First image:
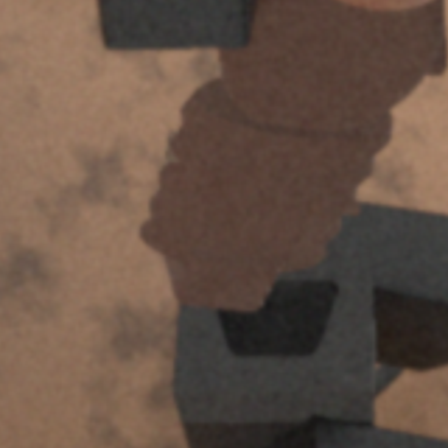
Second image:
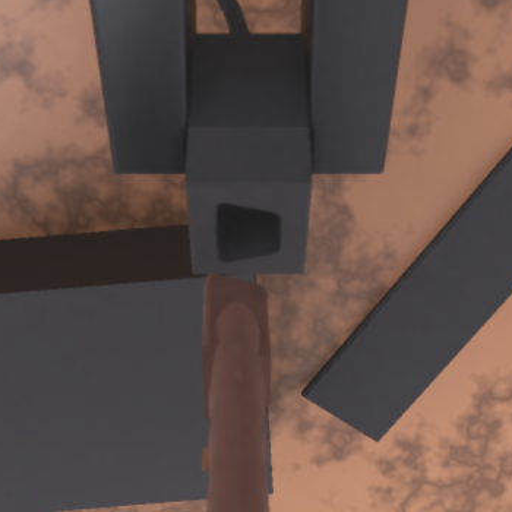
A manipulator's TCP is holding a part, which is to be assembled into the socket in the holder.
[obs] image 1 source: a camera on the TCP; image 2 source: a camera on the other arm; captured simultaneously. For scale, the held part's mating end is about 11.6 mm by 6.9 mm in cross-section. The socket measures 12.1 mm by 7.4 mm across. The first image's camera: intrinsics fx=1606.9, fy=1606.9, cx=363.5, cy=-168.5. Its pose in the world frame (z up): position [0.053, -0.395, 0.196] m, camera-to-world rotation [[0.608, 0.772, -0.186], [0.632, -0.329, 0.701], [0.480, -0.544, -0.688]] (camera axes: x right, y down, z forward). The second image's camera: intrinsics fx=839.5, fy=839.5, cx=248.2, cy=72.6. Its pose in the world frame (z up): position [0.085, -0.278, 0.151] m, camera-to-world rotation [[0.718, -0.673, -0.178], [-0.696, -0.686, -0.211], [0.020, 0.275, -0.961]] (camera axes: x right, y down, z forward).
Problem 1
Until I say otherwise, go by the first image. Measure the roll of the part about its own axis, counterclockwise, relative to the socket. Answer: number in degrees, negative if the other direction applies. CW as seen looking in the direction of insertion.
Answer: 0
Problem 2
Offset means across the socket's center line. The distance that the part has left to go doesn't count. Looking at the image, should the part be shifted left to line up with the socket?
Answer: No
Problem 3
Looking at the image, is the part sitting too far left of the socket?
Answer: Yes
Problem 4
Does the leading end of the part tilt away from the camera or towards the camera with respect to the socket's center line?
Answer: Away
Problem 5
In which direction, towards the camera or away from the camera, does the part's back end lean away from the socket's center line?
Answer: Towards
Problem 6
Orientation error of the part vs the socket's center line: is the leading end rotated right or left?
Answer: Left
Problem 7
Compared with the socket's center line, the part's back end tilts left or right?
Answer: Right
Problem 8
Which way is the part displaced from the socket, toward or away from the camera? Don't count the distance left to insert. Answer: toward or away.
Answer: away
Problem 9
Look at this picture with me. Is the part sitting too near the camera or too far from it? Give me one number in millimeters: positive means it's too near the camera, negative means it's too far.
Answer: -2.3 mm
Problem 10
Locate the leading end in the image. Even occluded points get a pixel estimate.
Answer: (219, 273)
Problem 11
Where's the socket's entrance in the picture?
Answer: (274, 317)
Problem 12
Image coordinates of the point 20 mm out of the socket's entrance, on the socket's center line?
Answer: (259, 221)
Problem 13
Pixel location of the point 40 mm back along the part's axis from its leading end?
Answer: (319, 53)
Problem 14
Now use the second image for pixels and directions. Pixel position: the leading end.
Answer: (236, 309)
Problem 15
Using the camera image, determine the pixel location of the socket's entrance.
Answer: (248, 234)
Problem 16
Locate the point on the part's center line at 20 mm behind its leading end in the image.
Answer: (237, 472)
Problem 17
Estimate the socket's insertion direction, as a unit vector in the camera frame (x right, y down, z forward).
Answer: [0.00, -0.71, 0.70]
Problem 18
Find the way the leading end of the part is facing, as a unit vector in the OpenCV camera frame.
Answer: [-0.02, -0.50, 0.86]
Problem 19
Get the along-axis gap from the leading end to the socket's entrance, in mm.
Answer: 6.9 mm
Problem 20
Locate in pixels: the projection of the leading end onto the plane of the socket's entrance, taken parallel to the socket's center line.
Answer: (237, 256)
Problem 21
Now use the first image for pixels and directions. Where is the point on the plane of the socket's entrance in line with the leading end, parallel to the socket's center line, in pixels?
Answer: (225, 304)
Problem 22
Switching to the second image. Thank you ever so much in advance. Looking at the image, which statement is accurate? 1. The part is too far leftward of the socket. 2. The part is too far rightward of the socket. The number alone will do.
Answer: 1
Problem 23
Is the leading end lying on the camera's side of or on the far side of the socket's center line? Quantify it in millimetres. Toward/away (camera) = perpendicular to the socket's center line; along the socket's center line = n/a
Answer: Far side, 4.6 mm
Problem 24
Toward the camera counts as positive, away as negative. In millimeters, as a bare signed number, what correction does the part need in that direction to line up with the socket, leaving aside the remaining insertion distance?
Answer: 4.6
